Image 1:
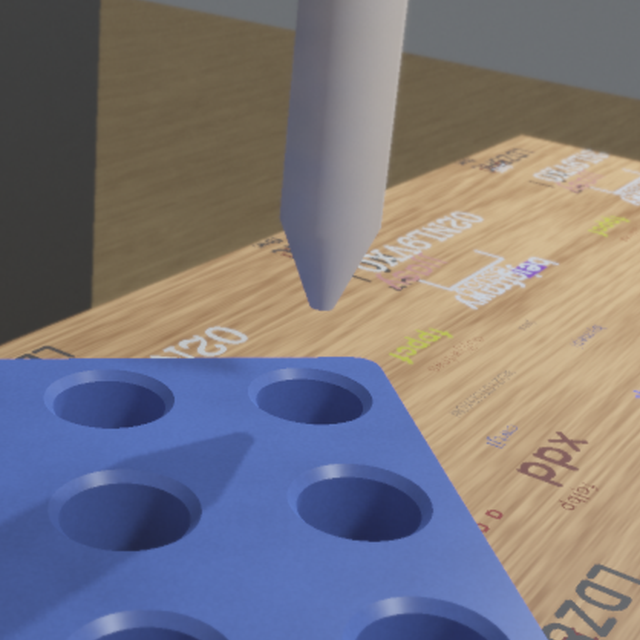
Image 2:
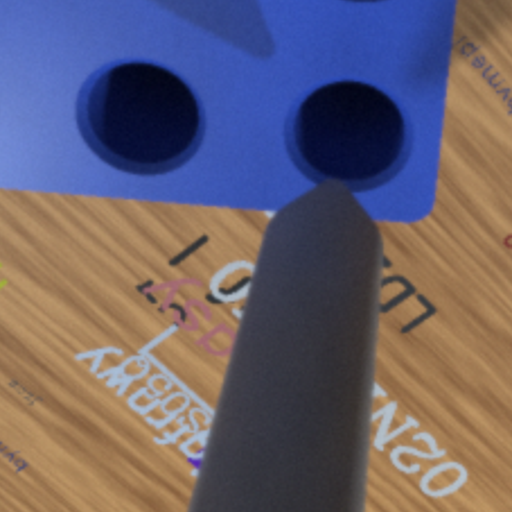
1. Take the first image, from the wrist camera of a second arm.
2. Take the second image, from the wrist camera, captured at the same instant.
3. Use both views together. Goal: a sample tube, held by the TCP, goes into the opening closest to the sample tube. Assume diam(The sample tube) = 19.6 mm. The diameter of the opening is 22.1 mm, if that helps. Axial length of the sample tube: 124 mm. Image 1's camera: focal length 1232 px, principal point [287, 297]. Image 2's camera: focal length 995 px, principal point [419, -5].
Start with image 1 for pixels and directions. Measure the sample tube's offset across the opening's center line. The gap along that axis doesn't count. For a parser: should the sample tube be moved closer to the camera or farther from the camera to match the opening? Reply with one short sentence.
It should be moved farther from the camera.
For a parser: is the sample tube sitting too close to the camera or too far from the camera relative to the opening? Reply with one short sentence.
It is too close to the camera.
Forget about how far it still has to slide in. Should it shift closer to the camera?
No
